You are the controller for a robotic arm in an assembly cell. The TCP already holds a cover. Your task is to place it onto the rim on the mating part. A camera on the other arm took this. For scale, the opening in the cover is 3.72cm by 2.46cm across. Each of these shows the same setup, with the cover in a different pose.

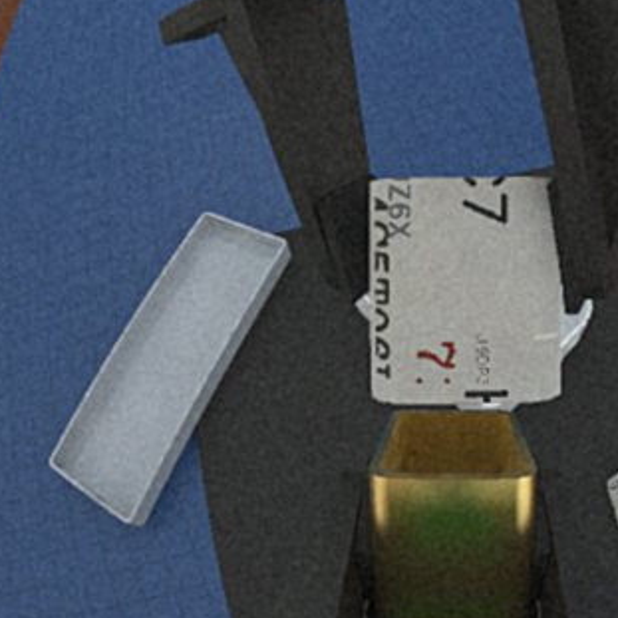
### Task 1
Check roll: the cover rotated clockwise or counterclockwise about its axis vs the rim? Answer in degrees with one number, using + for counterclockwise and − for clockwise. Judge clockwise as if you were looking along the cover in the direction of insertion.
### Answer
+1
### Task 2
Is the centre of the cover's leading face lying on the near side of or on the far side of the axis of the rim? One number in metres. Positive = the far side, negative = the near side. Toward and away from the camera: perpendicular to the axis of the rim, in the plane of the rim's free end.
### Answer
+0.0055
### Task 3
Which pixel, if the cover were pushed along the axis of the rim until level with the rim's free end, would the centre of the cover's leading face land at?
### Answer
[462, 428]
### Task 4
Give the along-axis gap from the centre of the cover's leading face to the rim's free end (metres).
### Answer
0.0094 m

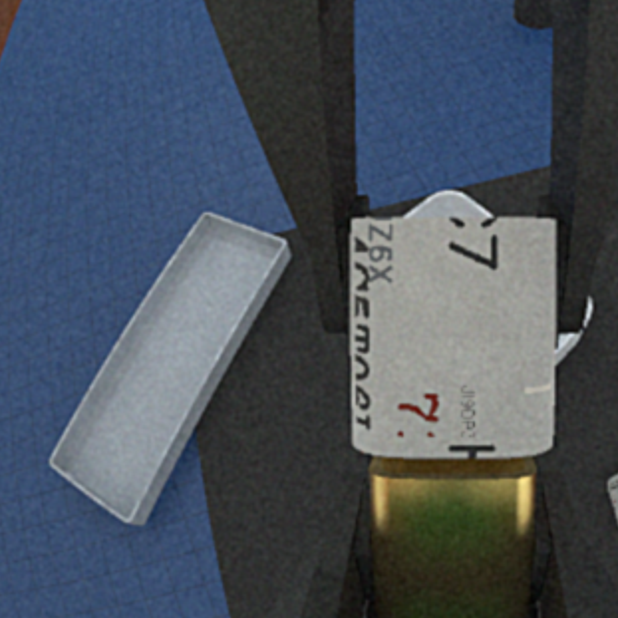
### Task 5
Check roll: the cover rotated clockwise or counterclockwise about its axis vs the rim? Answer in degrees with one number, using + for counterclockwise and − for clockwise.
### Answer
0
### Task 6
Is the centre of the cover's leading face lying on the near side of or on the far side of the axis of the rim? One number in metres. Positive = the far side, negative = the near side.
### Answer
0.0000
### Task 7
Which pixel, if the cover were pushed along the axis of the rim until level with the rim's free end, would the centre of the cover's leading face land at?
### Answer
[452, 438]
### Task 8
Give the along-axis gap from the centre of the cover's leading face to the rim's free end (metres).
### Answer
0.0037 m

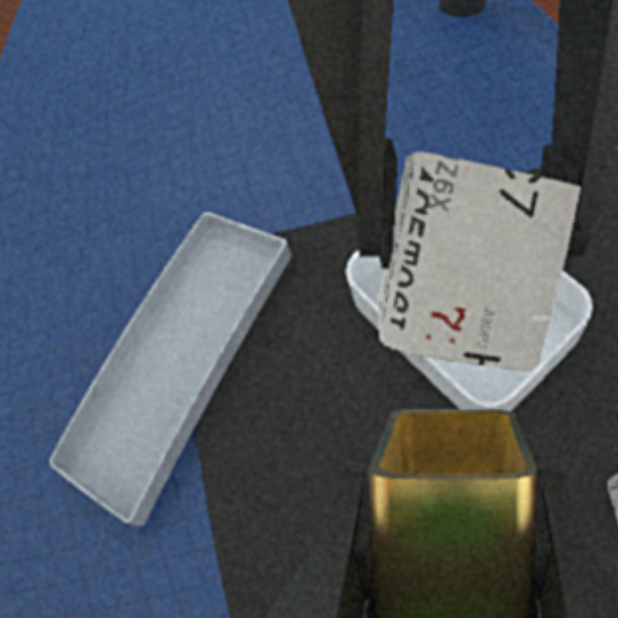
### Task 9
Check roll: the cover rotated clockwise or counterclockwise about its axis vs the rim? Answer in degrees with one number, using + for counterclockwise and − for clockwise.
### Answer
+9
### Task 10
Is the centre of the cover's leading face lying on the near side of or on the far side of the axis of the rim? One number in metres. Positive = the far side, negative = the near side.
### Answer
+0.0175
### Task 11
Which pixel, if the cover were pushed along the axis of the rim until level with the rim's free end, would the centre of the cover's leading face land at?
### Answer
[448, 410]
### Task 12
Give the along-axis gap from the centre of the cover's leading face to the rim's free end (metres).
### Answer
0.0159 m

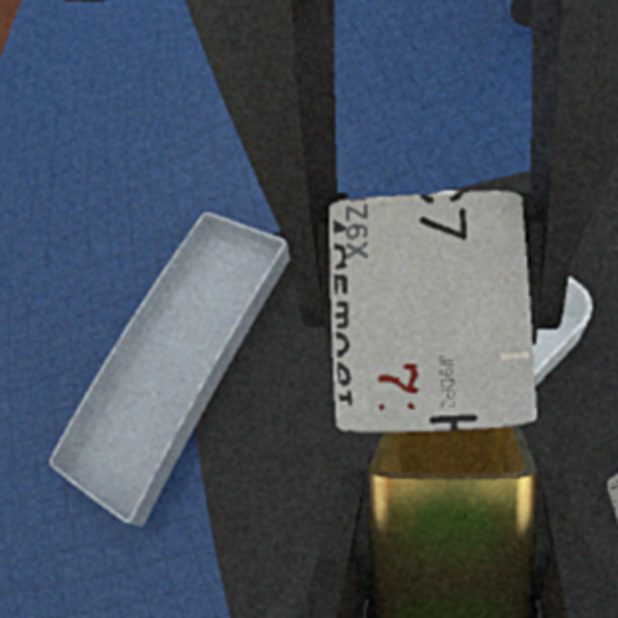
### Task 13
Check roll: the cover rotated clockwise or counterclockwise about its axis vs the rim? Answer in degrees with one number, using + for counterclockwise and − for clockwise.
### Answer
0
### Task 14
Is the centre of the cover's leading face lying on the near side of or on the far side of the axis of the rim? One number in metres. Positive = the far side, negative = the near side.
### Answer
+0.0001
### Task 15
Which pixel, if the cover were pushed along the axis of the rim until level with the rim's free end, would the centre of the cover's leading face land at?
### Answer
[439, 438]
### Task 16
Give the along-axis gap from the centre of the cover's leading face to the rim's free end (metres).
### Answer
0.0047 m

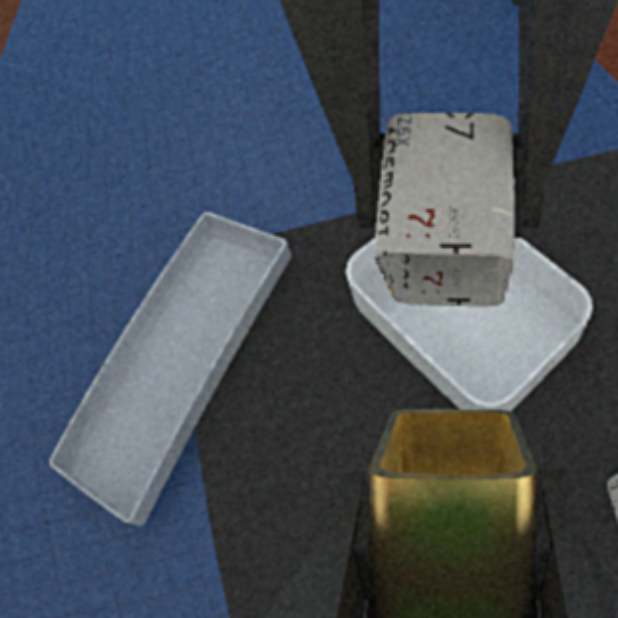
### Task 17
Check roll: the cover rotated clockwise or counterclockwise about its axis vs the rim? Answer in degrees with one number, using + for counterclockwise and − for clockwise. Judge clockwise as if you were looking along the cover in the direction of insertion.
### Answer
-2
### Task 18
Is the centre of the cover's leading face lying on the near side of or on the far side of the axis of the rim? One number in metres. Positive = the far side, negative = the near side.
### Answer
+0.0326
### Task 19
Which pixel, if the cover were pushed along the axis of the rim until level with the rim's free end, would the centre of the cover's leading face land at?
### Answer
[446, 391]
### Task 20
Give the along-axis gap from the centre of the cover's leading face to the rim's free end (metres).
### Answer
0.0238 m

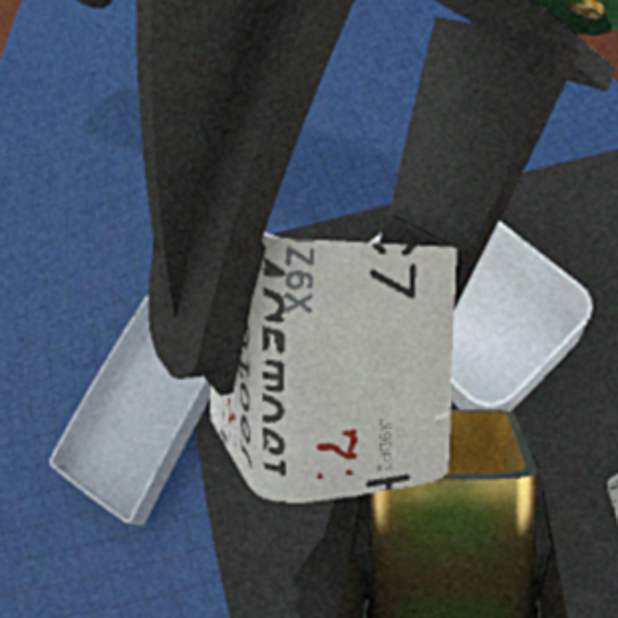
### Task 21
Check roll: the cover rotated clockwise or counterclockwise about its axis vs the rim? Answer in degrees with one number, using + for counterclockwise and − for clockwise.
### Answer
+33
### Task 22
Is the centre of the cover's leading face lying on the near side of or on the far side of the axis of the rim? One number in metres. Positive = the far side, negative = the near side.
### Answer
-0.0050
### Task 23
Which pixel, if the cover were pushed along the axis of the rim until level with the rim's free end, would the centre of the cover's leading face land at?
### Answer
[315, 449]
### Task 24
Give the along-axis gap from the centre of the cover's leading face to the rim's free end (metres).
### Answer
0.0008 m

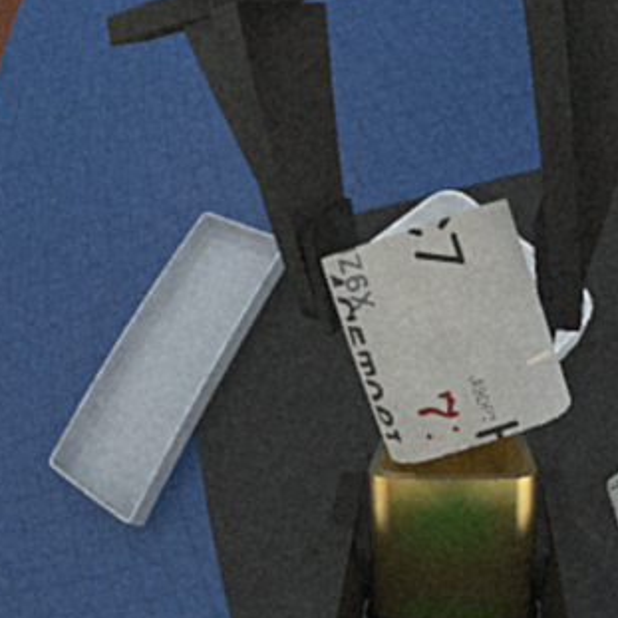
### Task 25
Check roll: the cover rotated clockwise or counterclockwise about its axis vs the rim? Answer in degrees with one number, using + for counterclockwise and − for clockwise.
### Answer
0
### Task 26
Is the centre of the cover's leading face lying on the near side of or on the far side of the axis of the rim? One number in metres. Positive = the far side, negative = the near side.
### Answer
+0.0049
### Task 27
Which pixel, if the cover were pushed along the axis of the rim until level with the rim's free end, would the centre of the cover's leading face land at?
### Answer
[476, 429]
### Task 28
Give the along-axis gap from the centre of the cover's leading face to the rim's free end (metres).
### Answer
0.0049 m

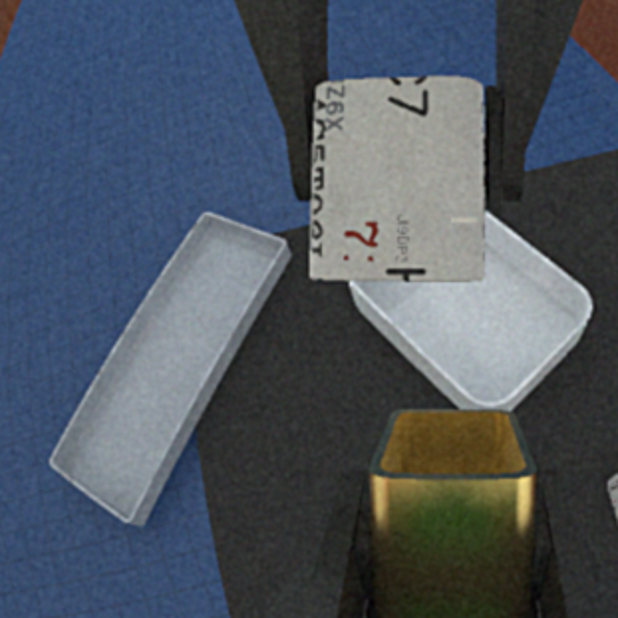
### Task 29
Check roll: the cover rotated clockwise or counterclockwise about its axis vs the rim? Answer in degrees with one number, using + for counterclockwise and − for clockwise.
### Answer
-4
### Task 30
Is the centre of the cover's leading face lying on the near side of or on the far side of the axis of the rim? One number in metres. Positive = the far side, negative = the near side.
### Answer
+0.0127
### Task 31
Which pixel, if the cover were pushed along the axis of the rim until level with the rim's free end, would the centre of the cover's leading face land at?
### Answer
[409, 416]
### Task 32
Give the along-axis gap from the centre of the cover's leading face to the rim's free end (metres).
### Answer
0.0258 m
